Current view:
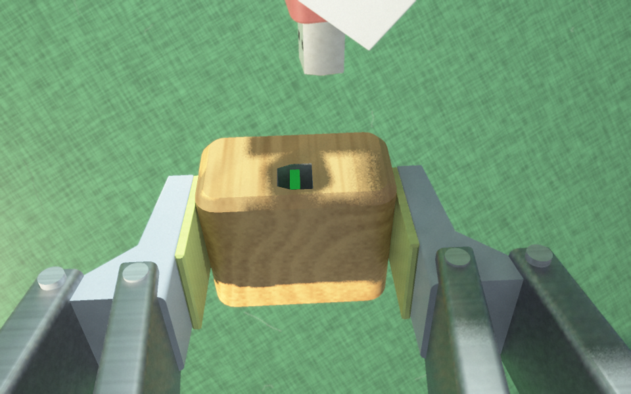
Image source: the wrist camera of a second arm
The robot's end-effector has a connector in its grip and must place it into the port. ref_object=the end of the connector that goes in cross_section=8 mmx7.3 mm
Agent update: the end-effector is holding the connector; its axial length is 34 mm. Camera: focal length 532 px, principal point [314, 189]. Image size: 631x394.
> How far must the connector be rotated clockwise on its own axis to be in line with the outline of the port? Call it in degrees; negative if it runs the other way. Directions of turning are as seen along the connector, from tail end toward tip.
9
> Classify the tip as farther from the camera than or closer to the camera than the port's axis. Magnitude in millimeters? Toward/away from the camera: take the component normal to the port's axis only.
Farther, 4 mm
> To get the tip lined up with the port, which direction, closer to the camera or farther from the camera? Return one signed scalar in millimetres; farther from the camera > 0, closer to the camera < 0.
-4
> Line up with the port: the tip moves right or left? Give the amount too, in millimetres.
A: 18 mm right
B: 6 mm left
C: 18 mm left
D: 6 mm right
B
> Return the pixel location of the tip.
[320, 64]
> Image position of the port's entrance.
[294, 176]
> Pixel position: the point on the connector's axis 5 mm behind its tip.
[320, 41]
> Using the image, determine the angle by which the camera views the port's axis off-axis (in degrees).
48°
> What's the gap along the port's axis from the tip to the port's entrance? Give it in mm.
25 mm
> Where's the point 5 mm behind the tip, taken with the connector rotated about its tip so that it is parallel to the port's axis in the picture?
[320, 40]
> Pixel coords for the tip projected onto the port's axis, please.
[288, 76]
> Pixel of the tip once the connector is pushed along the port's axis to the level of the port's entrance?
[321, 164]
